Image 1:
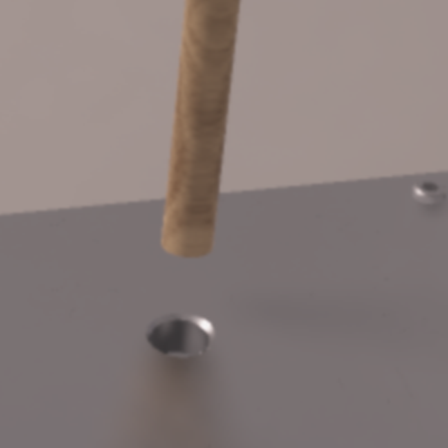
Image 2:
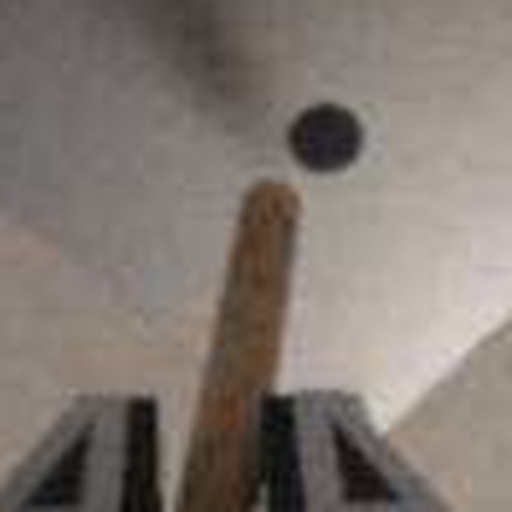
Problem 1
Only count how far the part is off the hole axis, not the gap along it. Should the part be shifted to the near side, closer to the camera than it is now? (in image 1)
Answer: Yes

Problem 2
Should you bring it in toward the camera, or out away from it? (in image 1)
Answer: In toward the camera

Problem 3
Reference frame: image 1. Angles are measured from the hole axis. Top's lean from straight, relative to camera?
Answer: 8° away from the camera.
